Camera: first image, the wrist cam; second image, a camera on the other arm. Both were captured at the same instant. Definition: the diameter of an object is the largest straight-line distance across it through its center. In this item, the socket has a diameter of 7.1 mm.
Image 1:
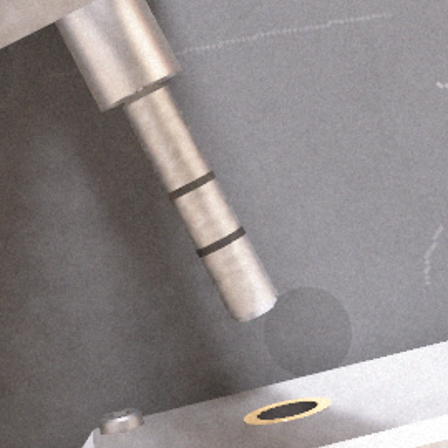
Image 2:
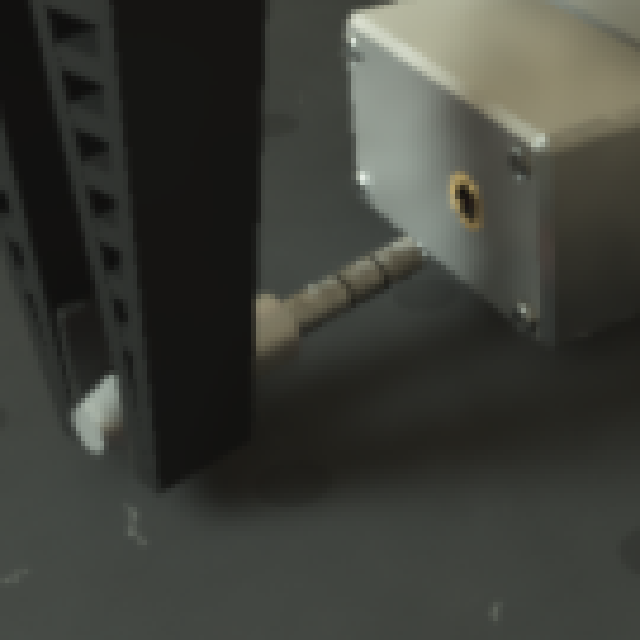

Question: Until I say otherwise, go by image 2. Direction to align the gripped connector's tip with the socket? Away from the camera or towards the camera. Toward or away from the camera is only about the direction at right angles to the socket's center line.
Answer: Towards
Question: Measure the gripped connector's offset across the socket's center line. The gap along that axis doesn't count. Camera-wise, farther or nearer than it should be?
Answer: Farther
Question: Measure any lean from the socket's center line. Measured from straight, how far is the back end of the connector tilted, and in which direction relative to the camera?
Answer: 12°, toward the camera
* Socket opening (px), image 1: (287, 410)
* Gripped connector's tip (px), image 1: (258, 313)
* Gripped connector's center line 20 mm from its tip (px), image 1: (179, 163)
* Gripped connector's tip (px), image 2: (414, 252)
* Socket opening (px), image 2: (466, 201)
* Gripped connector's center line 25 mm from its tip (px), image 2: (301, 314)
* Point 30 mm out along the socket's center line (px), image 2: (306, 253)
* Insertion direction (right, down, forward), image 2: [0.85, -0.24, 0.47]
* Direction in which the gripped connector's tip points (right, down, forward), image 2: [0.69, -0.33, 0.64]
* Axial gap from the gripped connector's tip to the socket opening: 1.03 cm
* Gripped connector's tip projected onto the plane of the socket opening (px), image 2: (467, 235)
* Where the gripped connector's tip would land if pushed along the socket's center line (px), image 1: (279, 400)
